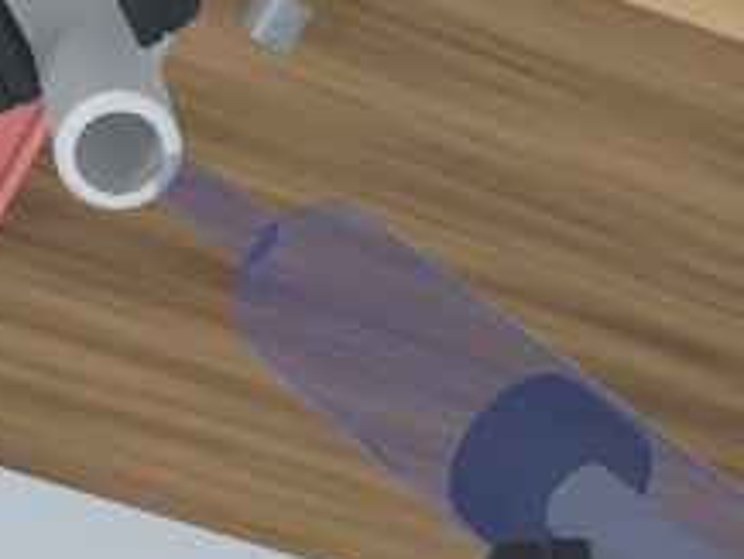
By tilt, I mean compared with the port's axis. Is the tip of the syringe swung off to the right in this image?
No.
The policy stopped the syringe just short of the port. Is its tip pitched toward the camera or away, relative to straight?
Its tip is pitched toward the camera.
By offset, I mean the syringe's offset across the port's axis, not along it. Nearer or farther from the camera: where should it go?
nearer
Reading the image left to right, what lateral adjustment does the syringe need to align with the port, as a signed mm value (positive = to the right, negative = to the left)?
-4 mm
